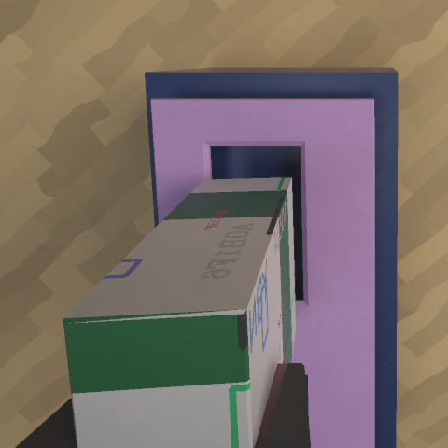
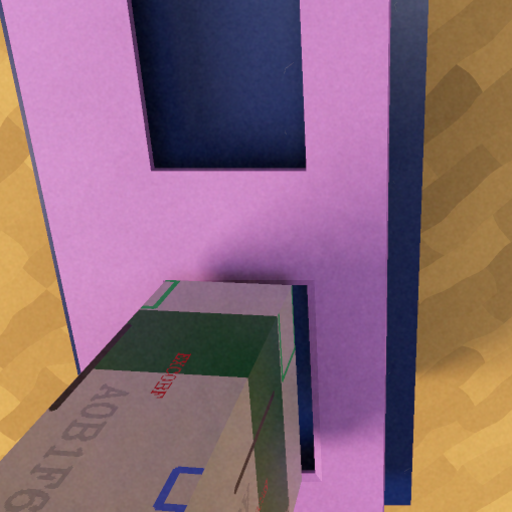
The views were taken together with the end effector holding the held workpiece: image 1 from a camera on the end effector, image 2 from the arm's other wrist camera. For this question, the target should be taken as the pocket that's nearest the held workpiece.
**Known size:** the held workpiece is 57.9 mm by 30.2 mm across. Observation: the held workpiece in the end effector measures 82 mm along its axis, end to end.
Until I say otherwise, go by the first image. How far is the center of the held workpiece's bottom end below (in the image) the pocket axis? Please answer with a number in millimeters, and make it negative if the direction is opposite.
7.6
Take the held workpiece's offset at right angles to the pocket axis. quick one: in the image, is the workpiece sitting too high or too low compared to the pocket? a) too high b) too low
b
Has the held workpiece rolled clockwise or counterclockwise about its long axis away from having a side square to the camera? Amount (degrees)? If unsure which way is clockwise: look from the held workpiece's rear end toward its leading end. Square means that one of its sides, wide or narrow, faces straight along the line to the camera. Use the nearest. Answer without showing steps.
counterclockwise, 23°
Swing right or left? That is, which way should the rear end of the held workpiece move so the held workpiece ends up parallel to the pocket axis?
left
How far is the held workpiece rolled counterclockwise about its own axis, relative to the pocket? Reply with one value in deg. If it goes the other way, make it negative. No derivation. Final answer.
0
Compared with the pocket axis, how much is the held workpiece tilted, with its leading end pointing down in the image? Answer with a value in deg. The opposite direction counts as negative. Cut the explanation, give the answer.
-1
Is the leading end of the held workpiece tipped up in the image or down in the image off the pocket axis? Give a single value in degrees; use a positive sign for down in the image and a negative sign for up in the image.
-1
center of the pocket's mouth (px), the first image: [256, 226]
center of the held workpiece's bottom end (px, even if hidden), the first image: [251, 256]
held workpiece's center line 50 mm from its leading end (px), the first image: [214, 346]
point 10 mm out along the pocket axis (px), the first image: [249, 237]
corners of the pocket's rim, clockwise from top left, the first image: [207, 146], [299, 146], [303, 302], [215, 302]
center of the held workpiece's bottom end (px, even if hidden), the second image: [238, 384]
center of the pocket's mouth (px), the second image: [248, 388]
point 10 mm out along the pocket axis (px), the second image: [241, 412]
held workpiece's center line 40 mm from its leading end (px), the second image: [179, 505]
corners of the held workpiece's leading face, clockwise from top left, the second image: [169, 281], [290, 286], [300, 476], [194, 469]
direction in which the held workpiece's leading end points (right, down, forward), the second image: [0.09, -0.37, 0.92]
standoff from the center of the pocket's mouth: 8.8 mm
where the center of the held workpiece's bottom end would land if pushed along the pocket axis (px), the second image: [245, 364]
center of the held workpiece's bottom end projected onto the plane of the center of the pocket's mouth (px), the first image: [258, 245]
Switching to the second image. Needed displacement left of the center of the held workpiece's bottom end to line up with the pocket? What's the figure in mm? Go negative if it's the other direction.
-2.7
